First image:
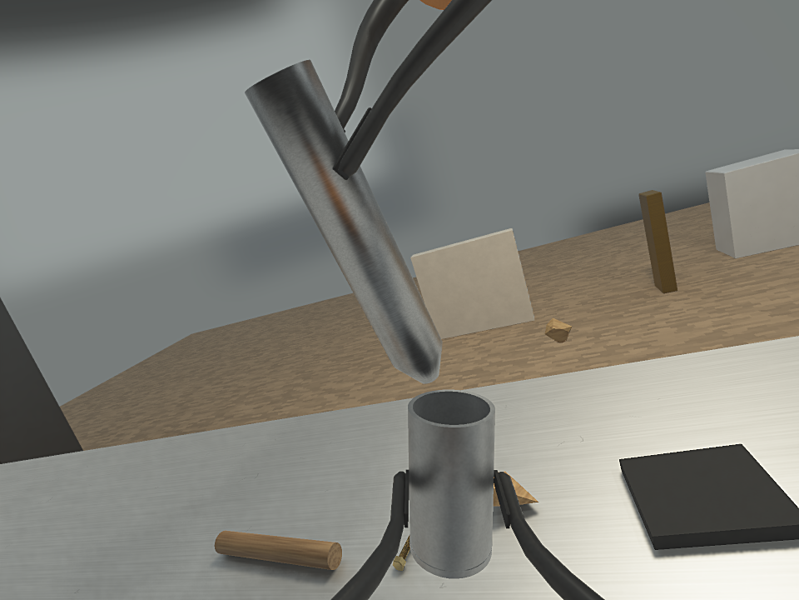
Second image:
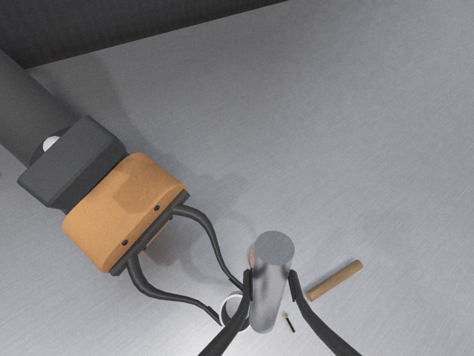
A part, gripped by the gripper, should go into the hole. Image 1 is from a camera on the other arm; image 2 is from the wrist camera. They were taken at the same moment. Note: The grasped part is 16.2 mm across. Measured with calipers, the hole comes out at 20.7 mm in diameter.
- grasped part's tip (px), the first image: (429, 376)
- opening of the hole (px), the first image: (451, 406)
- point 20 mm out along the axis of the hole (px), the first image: (451, 334)
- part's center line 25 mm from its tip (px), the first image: (395, 309)
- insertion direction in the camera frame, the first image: [0.02, 0.98, 0.19]
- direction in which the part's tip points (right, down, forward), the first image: [0.40, 0.82, 0.41]
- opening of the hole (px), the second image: (236, 313)
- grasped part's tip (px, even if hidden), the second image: (261, 324)
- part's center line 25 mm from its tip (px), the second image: (263, 309)
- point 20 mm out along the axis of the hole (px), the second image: (235, 318)
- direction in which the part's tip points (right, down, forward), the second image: [0.00, 0.74, 0.68]
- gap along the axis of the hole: 2.6 mm
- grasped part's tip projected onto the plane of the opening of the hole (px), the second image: (260, 324)
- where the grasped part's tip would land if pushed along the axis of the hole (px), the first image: (429, 384)
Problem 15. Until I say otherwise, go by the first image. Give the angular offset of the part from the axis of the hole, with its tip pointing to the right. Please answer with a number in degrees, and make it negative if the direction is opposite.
21
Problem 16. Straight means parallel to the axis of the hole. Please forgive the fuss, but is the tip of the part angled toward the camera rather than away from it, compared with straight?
No
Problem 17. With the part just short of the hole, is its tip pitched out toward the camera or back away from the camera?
Back away from the camera
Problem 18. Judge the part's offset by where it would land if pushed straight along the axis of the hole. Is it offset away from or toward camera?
Away
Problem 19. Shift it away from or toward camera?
Toward
